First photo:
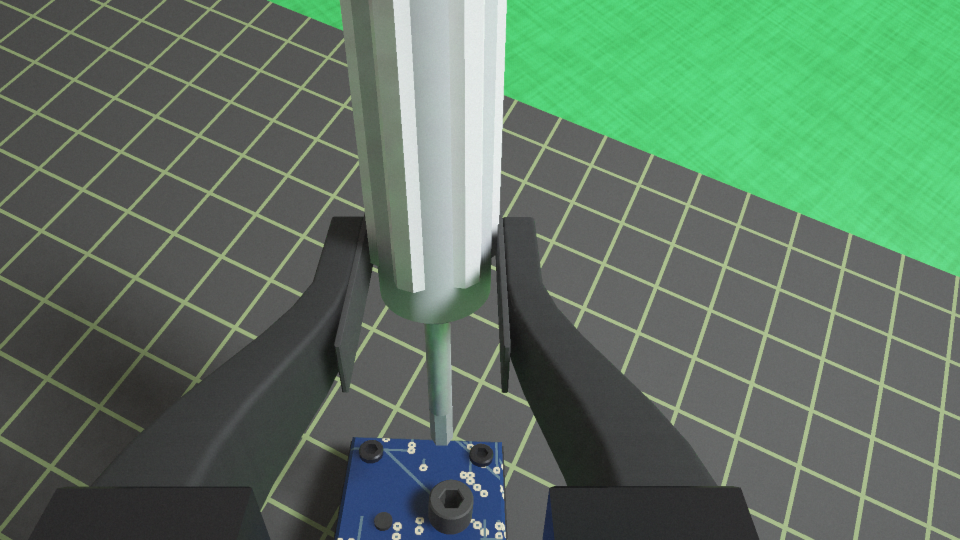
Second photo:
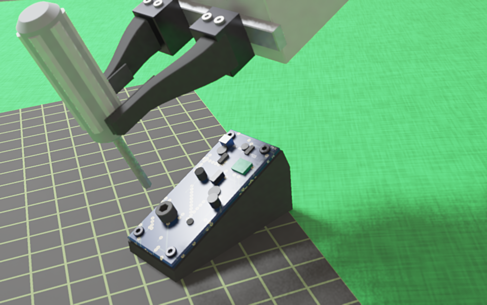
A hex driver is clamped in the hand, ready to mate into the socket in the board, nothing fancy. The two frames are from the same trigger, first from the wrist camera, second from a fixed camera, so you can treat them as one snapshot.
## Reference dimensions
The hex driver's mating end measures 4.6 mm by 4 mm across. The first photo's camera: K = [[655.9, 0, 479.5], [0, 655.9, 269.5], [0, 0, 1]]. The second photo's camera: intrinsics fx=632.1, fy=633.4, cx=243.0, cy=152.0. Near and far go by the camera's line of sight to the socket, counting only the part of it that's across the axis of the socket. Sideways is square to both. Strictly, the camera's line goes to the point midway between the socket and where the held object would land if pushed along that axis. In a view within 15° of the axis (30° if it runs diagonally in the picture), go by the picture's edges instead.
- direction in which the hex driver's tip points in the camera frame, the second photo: [0.31, 0.66, 0.68]
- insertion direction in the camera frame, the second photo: [0.35, 0.68, 0.65]
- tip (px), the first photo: (441,438)
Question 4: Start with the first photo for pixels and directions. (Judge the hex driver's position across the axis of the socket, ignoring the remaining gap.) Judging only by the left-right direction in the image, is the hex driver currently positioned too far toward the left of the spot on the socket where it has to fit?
Yes
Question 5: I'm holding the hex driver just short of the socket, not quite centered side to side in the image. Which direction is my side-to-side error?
Leftward.
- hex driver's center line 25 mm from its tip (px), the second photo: (125,152)
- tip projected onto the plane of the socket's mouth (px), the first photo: (439,493)
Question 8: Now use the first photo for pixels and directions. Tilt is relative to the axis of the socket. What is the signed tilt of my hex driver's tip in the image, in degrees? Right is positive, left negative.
3°
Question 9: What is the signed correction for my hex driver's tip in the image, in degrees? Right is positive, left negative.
-3°
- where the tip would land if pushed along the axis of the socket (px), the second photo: (165,211)
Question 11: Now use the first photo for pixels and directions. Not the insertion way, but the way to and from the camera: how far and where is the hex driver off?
0.9 mm too far from the camera
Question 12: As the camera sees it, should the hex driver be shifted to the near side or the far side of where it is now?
the near side
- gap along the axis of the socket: 20.3 mm
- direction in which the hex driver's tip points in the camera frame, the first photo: [-0.01, 0.78, 0.62]
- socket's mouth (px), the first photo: (451,498)
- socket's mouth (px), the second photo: (163,207)
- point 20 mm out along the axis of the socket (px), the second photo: (146,183)
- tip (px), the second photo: (147,185)
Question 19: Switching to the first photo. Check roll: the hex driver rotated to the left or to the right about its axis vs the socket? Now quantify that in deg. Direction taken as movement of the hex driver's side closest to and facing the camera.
0°
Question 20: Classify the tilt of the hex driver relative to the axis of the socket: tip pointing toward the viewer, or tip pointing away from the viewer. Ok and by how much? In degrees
0°
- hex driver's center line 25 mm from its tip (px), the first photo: (438,354)
